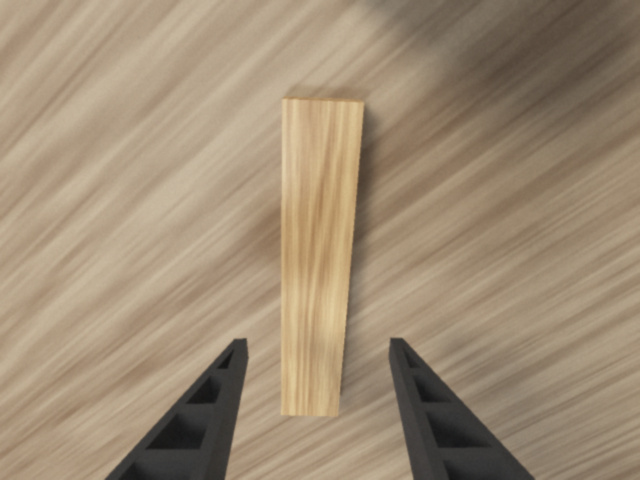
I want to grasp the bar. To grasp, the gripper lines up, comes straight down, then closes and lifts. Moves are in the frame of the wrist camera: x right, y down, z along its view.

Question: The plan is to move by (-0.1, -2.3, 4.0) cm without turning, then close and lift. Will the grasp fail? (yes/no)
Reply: no
